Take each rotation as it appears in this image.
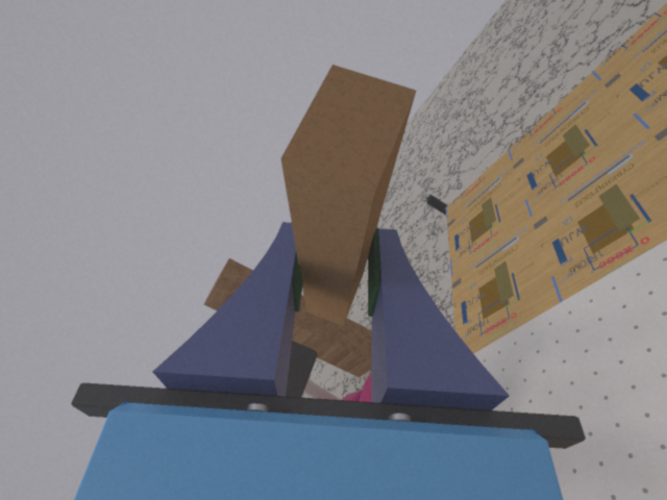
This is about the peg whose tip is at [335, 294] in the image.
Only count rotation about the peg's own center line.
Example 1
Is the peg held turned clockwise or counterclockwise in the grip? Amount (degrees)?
18.0 deg clockwise
